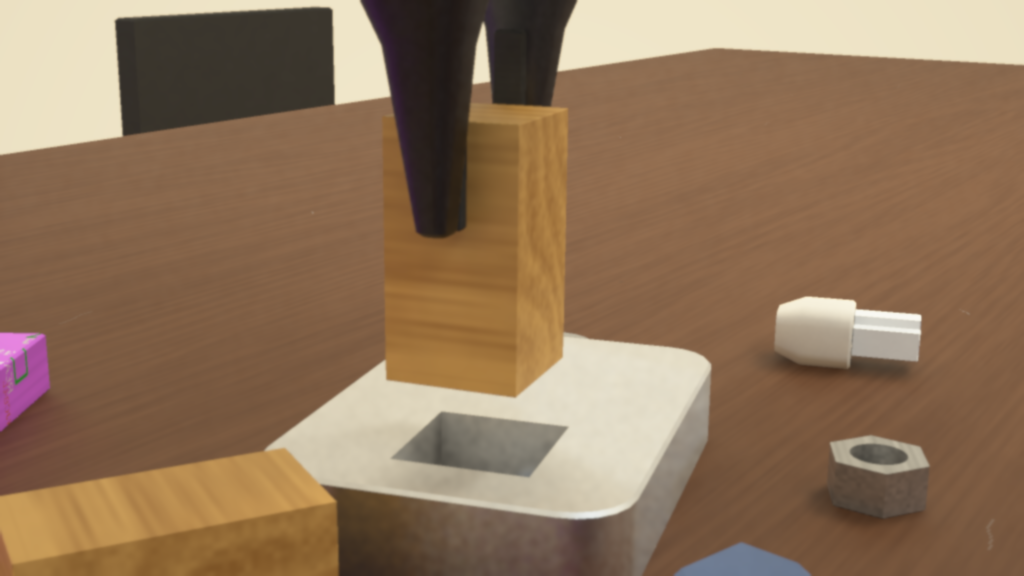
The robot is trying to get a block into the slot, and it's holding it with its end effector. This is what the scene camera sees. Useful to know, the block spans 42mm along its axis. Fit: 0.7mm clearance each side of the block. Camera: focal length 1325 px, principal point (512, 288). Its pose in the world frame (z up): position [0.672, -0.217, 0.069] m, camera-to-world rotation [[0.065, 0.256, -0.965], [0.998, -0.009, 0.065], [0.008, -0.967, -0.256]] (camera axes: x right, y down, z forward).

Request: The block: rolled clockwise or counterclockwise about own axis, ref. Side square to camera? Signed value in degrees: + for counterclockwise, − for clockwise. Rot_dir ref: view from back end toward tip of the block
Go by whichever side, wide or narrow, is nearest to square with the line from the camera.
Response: -23
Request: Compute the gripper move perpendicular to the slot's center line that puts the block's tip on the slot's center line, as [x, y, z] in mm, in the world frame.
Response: [-0.1, 1.0, 0.0]
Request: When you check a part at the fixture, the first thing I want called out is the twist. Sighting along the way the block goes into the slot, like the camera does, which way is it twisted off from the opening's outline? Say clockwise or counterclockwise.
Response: clockwise
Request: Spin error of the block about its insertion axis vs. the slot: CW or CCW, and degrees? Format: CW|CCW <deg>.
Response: CW 3
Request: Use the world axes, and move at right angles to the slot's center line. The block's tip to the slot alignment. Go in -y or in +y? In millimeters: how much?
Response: +y, 1.0 mm
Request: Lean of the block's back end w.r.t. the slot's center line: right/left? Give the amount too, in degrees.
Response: 0°
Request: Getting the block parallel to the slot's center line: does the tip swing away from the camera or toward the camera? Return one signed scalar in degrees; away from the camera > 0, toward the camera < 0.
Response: 0
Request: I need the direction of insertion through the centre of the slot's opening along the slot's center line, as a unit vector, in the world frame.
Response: [0.00, 0.00, -1.00]
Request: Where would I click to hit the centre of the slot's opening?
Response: (482, 442)
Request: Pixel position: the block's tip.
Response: (476, 369)
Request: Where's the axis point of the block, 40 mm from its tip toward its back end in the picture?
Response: (477, 125)
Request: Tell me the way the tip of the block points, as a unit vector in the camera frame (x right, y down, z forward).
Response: [-0.01, 0.97, 0.25]
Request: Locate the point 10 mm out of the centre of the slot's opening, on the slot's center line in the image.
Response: (482, 385)
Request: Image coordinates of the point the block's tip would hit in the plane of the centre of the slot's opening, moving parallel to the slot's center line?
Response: (476, 442)
